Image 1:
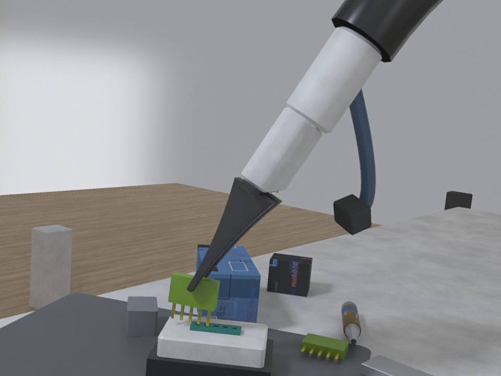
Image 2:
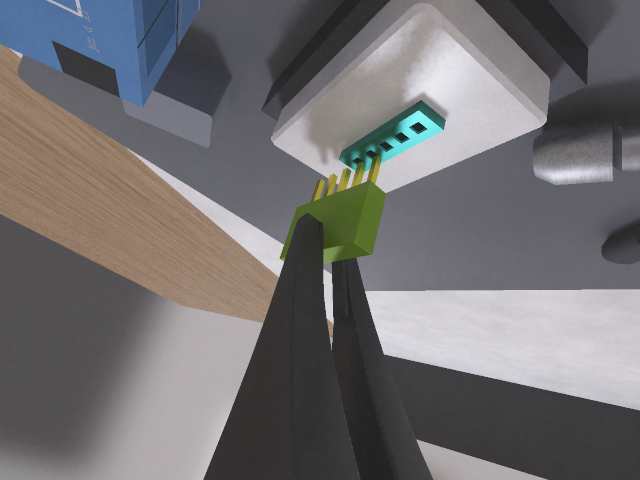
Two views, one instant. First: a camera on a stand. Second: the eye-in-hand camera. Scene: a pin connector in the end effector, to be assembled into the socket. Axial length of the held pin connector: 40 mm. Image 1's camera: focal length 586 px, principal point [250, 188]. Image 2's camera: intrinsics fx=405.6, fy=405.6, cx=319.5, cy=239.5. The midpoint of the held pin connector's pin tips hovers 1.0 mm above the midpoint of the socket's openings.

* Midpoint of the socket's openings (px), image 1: [216, 325]
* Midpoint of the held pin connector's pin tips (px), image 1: [189, 321]
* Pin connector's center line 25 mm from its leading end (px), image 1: [193, 293]
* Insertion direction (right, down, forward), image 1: [-0.09, 0.99, 0.14]
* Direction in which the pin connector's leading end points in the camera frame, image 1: [-0.14, 0.98, 0.12]
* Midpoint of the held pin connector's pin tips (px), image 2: [347, 170]
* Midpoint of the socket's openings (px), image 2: [385, 146]
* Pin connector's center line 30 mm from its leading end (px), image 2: [328, 233]
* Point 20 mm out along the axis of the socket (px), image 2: [373, 193]
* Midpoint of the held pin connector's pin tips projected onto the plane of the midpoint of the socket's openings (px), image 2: [348, 168]
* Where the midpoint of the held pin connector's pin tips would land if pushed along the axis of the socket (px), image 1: [189, 322]
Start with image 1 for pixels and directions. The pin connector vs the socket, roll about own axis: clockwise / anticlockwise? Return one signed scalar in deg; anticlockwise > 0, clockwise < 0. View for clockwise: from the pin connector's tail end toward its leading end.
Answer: -9
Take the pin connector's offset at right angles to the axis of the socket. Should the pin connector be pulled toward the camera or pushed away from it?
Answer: pulled
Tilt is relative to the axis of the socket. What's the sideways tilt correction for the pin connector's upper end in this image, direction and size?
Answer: Left, 3°
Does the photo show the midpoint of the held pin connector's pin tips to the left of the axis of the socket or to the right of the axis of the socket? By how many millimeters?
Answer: Left, 23 mm
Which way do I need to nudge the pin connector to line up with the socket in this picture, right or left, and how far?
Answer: Right, 23 mm
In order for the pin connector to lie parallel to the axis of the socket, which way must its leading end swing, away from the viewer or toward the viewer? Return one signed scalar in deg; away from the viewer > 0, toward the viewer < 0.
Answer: 1
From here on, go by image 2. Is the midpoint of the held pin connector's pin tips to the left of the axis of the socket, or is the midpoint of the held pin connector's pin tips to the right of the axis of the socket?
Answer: Left
